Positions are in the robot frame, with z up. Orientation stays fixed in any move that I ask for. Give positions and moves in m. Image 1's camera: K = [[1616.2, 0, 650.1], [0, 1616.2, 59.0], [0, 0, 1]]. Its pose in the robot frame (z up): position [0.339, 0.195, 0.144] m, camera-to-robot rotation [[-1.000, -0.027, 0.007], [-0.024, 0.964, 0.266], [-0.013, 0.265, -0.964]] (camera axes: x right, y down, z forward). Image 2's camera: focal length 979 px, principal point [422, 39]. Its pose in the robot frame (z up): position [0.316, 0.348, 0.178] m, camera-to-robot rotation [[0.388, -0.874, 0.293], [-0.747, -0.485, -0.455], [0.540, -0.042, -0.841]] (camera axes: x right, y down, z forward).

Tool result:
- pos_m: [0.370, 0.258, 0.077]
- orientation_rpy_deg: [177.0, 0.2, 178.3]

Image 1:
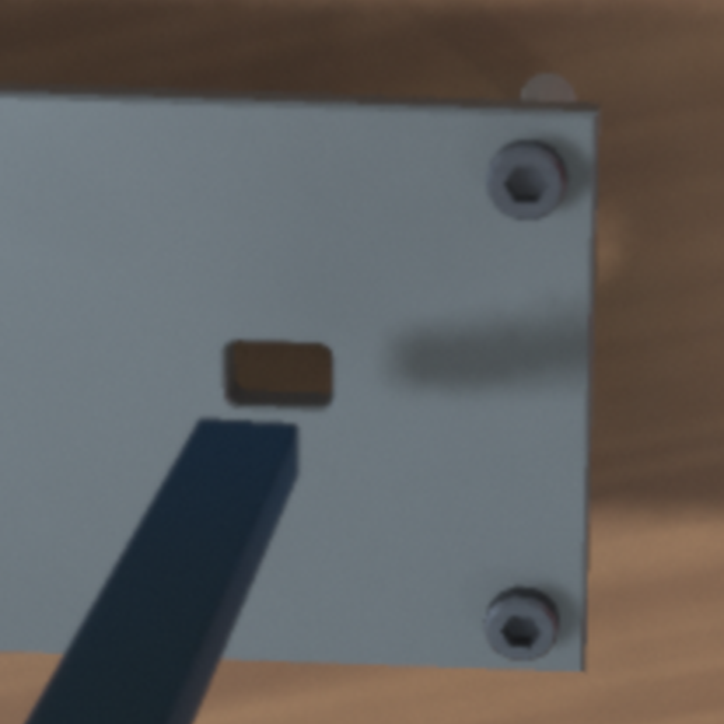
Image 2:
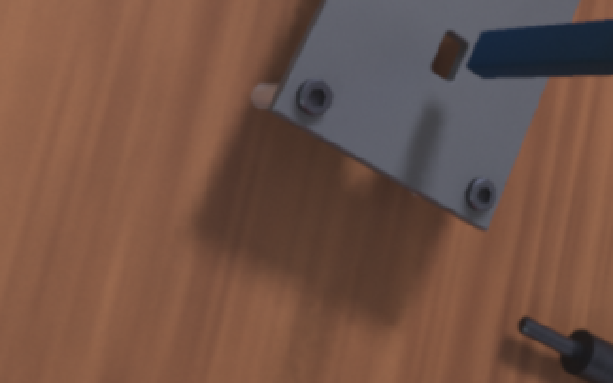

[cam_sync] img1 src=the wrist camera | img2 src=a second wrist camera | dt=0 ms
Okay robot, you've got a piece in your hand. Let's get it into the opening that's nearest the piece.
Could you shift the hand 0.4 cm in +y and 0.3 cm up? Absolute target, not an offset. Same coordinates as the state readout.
[0.370, 0.262, 0.080]
